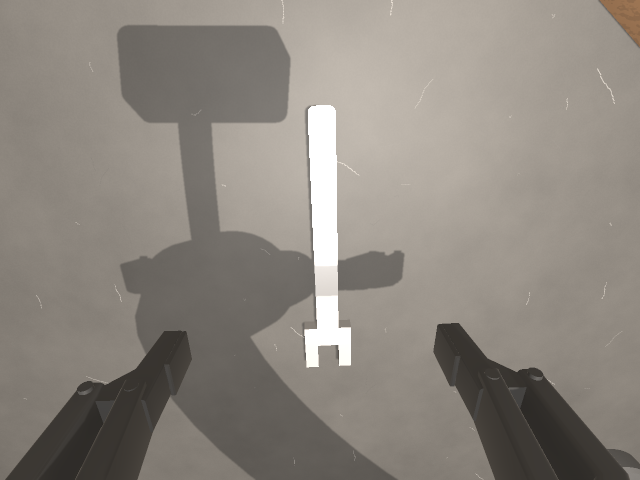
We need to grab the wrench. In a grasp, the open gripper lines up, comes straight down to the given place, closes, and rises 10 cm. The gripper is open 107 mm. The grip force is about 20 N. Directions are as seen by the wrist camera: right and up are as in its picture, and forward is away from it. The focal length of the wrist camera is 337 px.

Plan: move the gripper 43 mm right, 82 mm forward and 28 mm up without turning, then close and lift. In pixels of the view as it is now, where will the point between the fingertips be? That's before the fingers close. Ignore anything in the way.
(379, 263)

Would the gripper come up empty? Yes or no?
No
